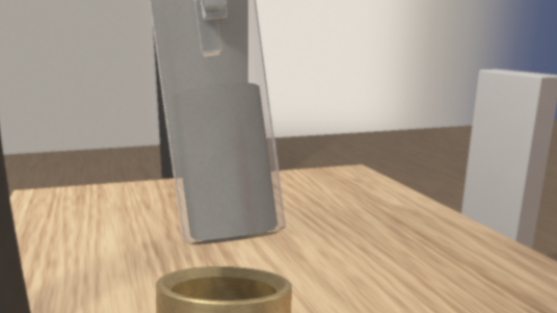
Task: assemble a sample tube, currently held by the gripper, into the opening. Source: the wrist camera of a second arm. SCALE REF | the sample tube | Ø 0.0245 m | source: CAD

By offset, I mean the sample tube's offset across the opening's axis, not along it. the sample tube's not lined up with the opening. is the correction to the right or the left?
to the left
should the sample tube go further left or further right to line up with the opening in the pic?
further left
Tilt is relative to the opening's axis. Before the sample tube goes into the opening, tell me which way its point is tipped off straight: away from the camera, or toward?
Toward
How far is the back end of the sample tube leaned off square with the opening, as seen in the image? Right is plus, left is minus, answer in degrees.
-9°
